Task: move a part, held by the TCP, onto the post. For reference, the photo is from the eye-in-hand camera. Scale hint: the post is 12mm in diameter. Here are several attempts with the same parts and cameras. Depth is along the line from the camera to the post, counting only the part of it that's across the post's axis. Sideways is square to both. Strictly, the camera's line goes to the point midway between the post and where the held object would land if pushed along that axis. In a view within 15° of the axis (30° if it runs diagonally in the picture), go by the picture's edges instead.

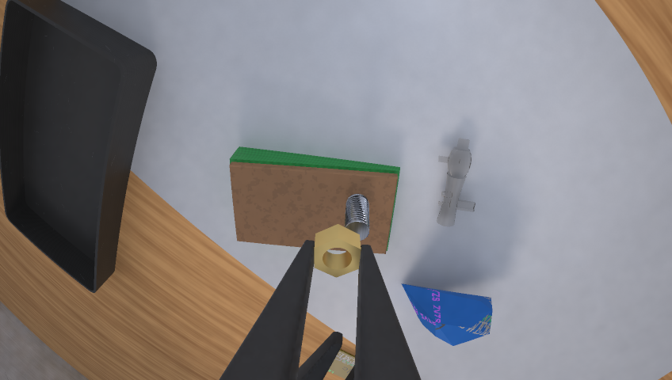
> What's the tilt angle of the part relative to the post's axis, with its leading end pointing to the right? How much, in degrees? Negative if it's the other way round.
-4
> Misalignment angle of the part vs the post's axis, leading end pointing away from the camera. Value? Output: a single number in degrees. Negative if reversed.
-2

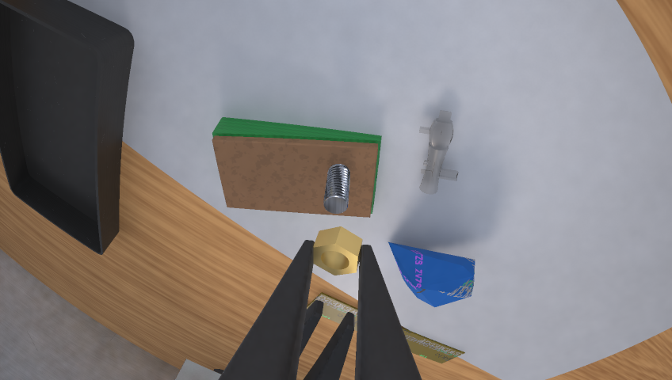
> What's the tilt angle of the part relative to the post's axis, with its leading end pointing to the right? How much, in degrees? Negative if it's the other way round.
10
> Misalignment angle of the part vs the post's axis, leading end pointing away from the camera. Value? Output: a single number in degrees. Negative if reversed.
-1

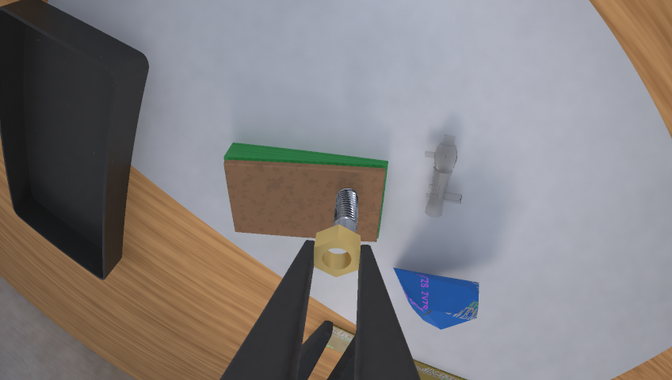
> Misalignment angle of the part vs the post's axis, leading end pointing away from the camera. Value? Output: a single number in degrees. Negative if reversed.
3

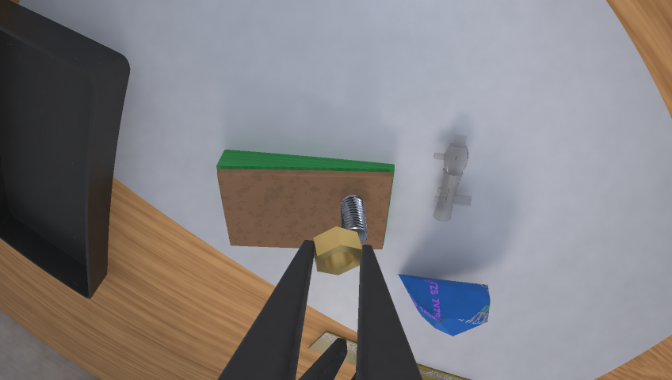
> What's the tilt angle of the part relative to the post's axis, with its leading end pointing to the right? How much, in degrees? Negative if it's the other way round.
-11
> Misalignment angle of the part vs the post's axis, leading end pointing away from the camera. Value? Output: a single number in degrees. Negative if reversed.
-9

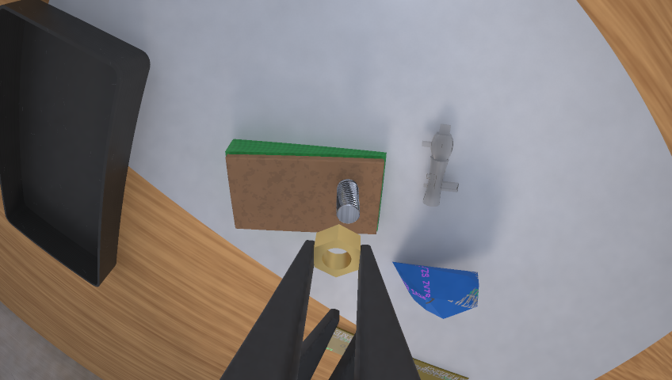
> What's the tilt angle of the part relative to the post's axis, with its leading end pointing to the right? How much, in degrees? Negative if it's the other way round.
3
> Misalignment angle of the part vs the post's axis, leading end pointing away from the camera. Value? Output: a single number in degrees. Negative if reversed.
0

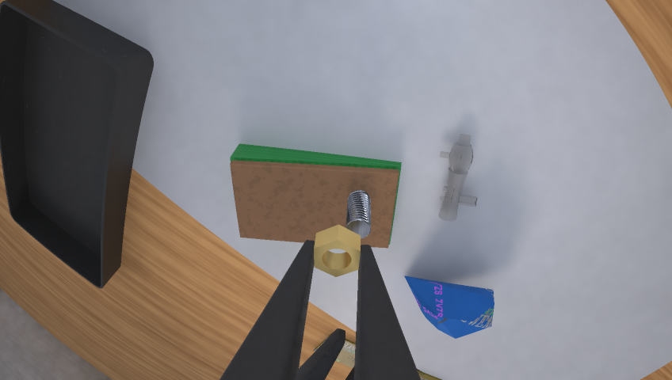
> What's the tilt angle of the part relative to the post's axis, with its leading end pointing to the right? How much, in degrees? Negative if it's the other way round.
-1
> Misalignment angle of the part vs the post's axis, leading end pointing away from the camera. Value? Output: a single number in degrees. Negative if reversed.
-2

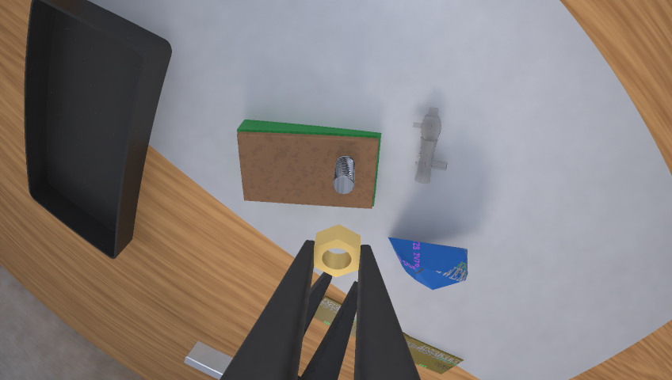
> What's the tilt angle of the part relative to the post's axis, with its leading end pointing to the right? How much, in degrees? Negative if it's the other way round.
0
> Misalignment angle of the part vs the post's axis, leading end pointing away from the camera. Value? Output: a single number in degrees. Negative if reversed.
0

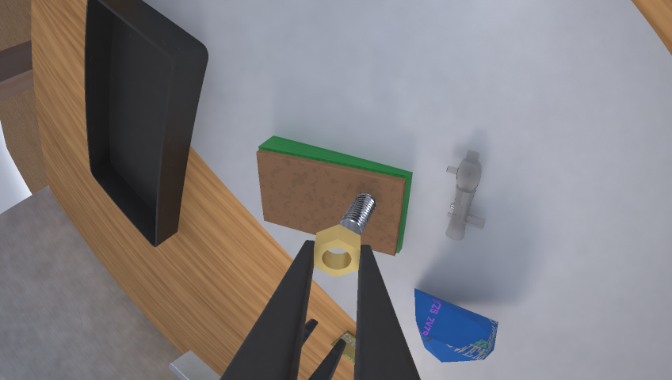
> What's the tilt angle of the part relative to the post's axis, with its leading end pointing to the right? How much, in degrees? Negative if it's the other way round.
-17
